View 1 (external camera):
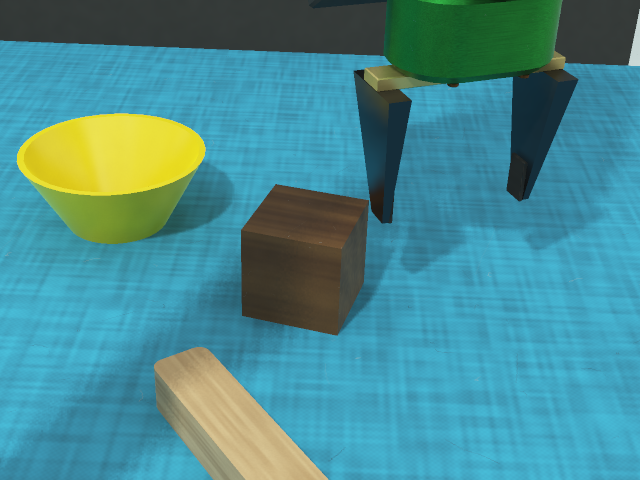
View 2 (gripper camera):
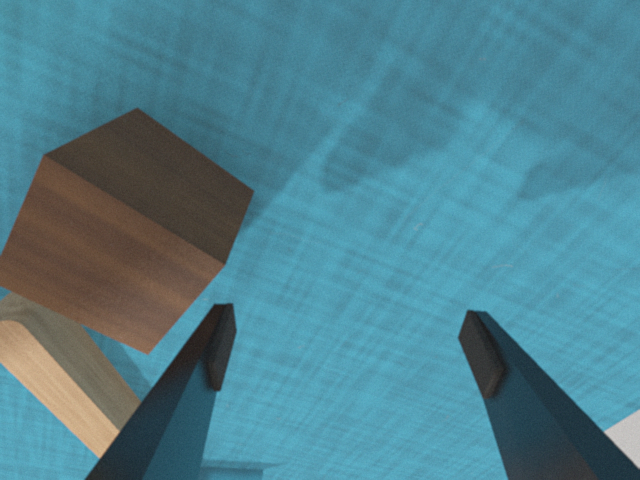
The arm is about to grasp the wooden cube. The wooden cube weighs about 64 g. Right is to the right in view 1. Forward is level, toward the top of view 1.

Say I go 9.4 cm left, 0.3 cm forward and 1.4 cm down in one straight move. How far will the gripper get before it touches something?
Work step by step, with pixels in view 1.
Path of the gripper's tip: [450, 206] to [253, 223]
Height above the table: 4.8 cm to 3.4 cm
After 0.6 cm, a finger hits the wooden cube at [360, 214].
Answer: About 0.6 cm
